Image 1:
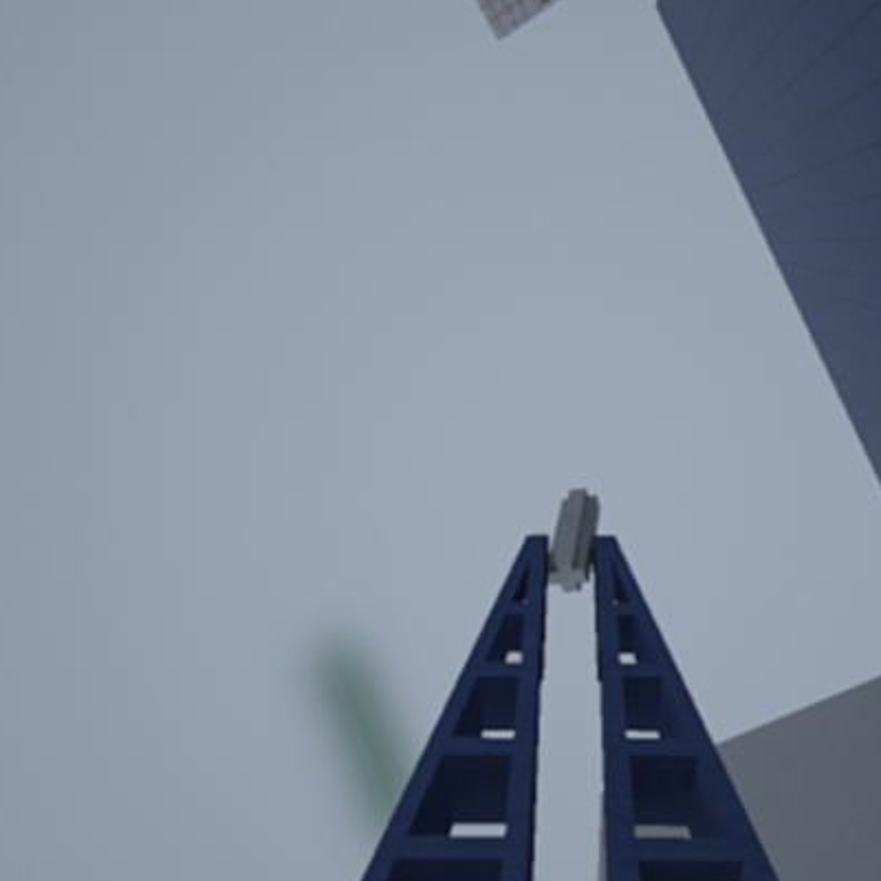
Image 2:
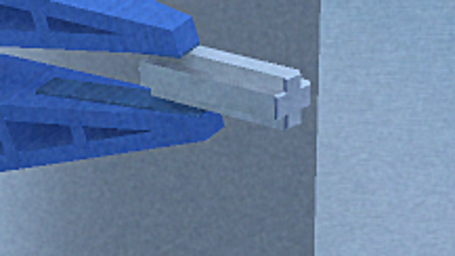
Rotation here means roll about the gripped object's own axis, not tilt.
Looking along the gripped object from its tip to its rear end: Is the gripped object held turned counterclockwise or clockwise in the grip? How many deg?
13 degrees clockwise
